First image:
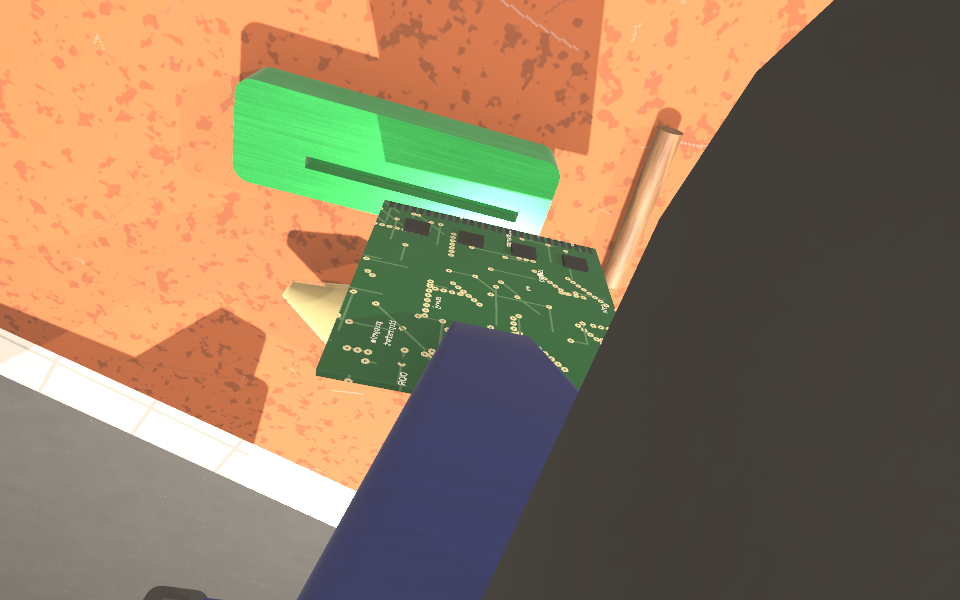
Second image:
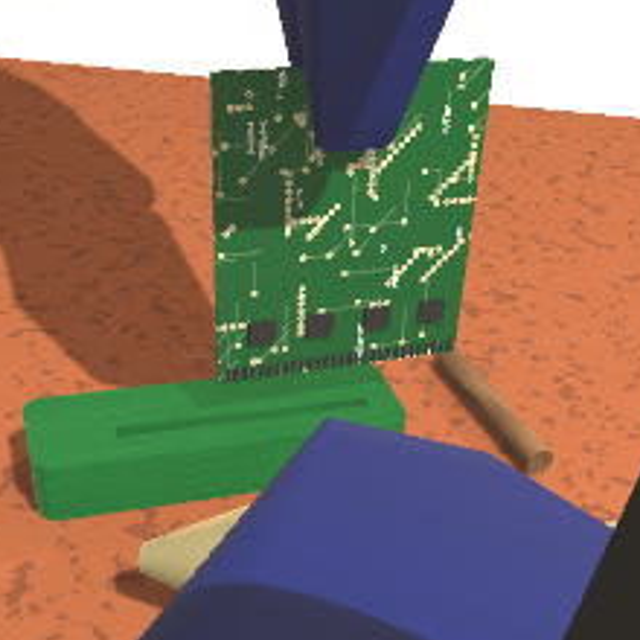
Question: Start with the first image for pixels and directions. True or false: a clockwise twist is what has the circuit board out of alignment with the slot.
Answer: False
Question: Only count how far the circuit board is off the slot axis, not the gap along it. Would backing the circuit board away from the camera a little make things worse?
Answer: Yes
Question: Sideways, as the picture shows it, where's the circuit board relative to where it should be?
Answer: Too far right
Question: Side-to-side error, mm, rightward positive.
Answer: 23.0 mm
